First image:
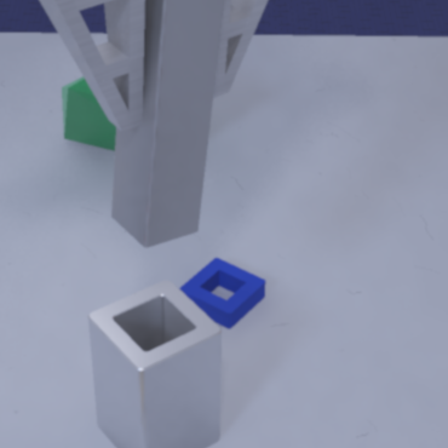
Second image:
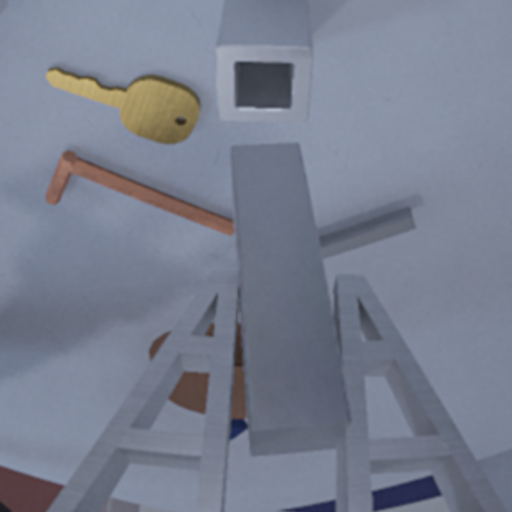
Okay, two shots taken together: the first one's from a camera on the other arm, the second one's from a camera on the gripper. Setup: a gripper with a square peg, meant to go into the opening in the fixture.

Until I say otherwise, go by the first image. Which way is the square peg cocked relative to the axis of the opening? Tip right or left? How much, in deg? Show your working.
Tip at (154, 223)
30 mm back along its center line: (165, 95)
If it were straight, that would be at (150, 100)
The difference has a component of 15.2 px right
At about 5.13 px/mm, that's 15.2 / 5.13 = 3.0 mm
Its rear end leans asin(3.0 / 30) = 6° that way, so its tip points left
=> left, 6°

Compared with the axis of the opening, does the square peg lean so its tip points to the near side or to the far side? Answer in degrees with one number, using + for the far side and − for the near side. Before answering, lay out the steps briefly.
If it were straight, the square peg would be seen about 53° from end-on
It's seen about 57° from end-on
Its rear end leans 57 - 53 = 4° to the far side, so its tip points to the near side
=> -4
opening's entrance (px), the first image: (154, 322)
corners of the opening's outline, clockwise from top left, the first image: (111, 317), (163, 293), (197, 327), (145, 352)
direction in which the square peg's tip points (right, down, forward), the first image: [-0.10, 0.79, 0.61]
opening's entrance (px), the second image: (263, 86)
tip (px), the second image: (264, 168)
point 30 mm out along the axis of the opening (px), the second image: (260, 176)
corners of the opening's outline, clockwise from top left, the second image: (234, 61), (294, 63), (291, 110), (235, 108)
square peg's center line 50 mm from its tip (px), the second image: (294, 406)
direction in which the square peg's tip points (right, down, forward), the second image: [-0.06, -0.68, 0.73]
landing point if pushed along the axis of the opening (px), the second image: (267, 87)
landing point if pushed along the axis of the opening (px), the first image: (157, 321)

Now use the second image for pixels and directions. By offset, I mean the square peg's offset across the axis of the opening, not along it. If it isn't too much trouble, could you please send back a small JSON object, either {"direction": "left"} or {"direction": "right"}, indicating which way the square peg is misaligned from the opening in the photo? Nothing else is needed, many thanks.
{"direction": "right"}

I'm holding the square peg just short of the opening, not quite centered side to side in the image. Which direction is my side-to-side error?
Rightward.
